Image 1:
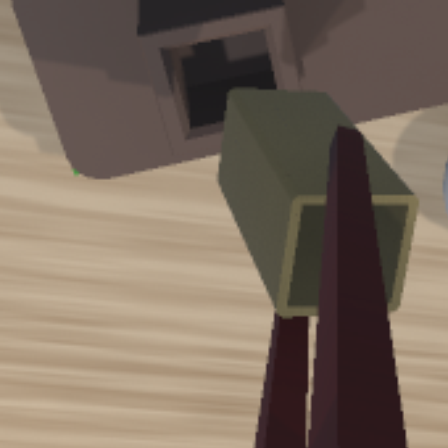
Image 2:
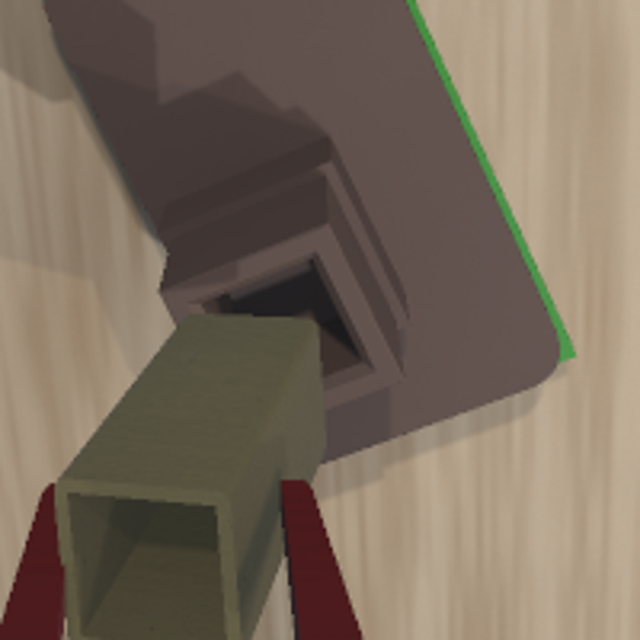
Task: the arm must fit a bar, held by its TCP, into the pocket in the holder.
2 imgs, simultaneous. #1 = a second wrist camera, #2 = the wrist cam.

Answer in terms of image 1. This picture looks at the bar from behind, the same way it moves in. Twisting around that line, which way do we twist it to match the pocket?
Counterclockwise.
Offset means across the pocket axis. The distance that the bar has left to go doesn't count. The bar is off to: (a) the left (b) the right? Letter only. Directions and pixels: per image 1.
b
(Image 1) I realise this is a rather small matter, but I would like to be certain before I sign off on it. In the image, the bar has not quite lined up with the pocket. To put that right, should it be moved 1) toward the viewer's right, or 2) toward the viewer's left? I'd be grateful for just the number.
2
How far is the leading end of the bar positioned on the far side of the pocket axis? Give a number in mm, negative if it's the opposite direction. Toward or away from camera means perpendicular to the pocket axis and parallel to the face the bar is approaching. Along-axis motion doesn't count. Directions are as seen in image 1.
-1
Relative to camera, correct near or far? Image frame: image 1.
Far
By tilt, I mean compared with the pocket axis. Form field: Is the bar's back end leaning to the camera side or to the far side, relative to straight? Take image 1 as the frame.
The back end leans 9° to the camera side.
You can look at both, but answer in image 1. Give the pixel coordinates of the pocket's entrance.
[227, 83]
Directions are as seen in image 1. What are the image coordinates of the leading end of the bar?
[273, 139]
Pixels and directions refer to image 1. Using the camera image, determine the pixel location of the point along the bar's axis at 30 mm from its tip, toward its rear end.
[317, 207]
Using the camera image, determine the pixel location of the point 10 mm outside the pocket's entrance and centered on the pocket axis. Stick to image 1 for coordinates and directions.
[230, 107]
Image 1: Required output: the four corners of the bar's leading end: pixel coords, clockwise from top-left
[228, 87], [330, 92], [315, 187], [216, 186]
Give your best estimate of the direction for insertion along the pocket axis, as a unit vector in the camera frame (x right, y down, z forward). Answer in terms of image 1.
[-0.18, -0.47, 0.86]
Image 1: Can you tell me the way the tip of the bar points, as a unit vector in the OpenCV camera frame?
[-0.33, -0.30, 0.90]
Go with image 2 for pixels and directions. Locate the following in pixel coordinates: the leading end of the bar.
[253, 382]
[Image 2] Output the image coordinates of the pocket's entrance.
[281, 337]
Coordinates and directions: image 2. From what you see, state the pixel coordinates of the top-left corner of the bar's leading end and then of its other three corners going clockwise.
[182, 313], [317, 318], [327, 453], [193, 443]
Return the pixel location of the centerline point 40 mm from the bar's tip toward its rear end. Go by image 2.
[166, 538]
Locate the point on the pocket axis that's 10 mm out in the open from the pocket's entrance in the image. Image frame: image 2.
[280, 369]
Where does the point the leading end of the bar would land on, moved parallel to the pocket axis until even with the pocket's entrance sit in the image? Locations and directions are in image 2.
[260, 299]
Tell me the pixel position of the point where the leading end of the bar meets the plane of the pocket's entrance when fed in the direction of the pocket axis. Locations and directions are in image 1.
[261, 74]
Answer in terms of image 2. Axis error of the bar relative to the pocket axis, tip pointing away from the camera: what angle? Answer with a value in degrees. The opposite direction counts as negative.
5
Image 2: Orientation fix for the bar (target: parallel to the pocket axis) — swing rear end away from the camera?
Yes
